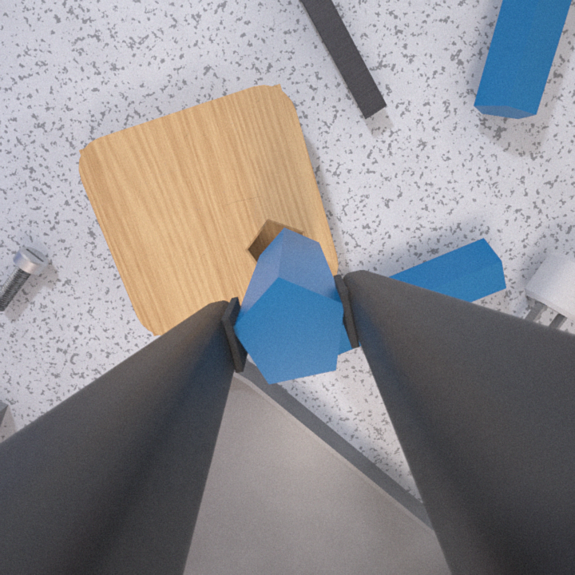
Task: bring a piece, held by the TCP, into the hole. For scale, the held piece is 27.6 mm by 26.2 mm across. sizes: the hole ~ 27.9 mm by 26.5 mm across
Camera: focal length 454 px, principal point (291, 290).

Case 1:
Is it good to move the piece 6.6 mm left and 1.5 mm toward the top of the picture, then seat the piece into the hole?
No. Turn the piece 4° counterclockwise, as seen from its tail end. Then make that move, and slide it straight in.
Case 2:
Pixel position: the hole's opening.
(277, 250)
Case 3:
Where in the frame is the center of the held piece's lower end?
(291, 258)
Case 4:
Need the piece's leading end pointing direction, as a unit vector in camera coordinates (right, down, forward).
[0.00, -0.25, 0.97]
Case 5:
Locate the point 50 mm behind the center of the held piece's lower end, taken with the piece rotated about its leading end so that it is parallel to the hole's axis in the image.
(291, 285)
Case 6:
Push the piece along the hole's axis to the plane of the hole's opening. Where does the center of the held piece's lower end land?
(291, 253)
